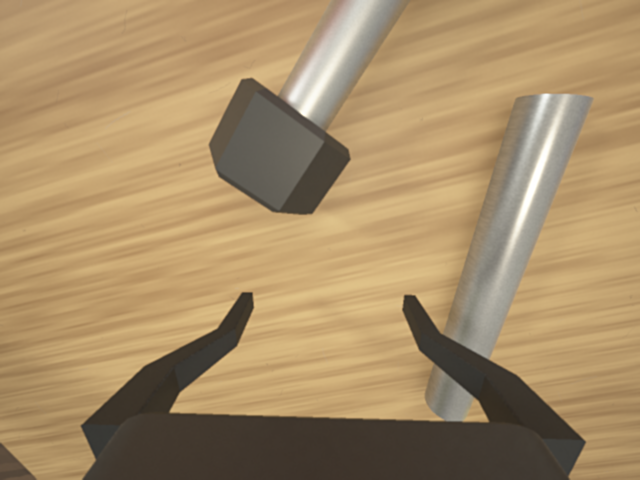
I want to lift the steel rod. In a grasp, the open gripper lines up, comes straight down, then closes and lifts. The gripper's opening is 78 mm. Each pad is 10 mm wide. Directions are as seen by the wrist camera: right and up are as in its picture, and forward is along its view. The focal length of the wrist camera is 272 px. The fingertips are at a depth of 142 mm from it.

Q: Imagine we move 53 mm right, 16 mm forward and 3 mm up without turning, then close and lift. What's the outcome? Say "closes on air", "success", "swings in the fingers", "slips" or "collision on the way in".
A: collision on the way in

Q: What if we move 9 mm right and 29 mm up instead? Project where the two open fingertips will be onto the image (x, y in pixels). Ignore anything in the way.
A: (269, 244) and (419, 246)

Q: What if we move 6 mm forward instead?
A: (256, 297) and (399, 300)
